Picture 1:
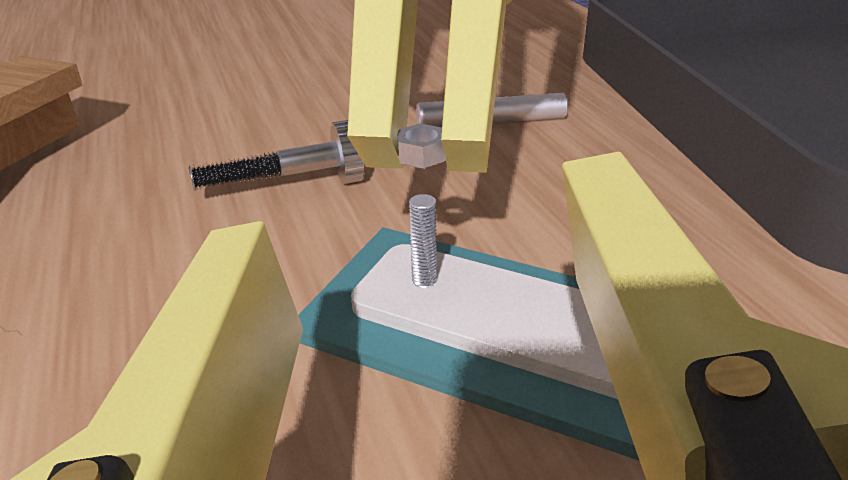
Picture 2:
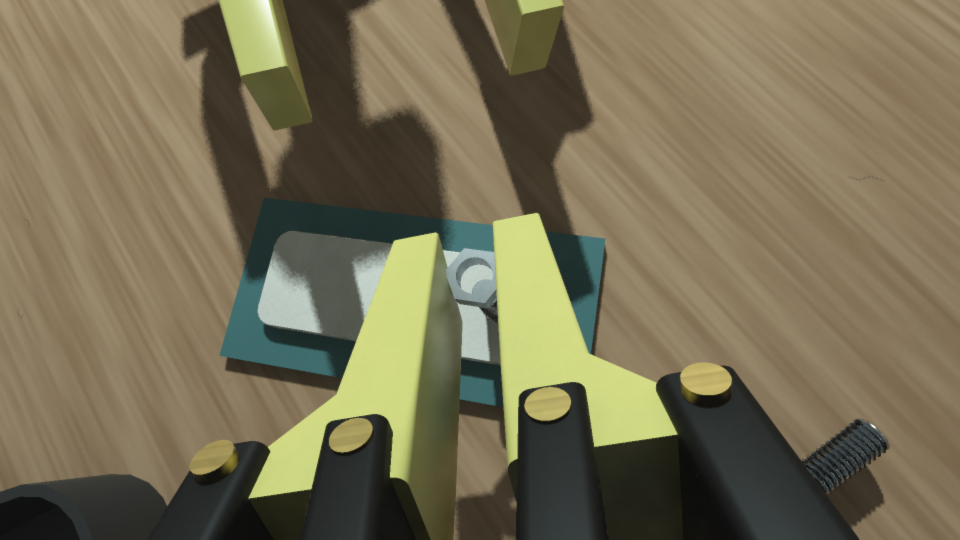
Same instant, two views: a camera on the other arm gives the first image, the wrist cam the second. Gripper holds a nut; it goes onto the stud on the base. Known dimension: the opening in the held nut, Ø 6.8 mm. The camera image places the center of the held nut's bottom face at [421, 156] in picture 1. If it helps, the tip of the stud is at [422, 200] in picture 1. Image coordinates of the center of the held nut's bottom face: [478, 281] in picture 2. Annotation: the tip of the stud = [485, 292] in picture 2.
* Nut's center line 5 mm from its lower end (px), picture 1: [421, 135]
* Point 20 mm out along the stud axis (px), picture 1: [420, 115]
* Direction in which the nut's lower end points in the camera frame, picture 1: [0.02, 0.82, 0.57]
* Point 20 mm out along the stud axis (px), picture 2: [470, 267]
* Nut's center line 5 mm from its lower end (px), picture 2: [474, 275]
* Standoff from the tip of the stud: 10.6 mm
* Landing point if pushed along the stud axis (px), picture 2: [485, 293]
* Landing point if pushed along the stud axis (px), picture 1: [422, 200]

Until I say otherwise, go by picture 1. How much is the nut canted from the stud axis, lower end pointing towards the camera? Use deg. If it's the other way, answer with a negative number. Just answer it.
-0.2
